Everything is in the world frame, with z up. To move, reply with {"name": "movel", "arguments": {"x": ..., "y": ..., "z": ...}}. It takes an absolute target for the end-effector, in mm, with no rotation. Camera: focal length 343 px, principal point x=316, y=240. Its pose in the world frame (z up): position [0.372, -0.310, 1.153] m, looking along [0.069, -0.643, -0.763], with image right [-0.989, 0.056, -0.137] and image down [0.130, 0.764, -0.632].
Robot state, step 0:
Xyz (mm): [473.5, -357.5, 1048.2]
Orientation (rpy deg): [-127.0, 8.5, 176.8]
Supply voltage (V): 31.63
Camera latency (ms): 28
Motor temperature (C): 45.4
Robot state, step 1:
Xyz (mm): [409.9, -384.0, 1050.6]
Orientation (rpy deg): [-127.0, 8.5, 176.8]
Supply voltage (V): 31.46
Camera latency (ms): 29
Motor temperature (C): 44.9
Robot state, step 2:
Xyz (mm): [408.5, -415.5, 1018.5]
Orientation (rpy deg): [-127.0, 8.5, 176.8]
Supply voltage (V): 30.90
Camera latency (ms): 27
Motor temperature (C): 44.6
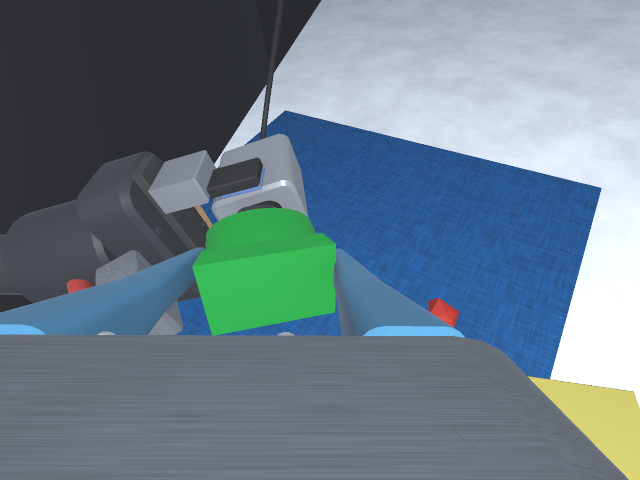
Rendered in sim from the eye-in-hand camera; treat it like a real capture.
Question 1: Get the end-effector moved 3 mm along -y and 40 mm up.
{"name": "movel", "arguments": {"x": 408.5, "y": -418.5, "z": 1058.5}}

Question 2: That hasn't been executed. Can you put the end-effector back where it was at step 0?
{"name": "movel", "arguments": {"x": 473.5, "y": -357.5, "z": 1048.2}}
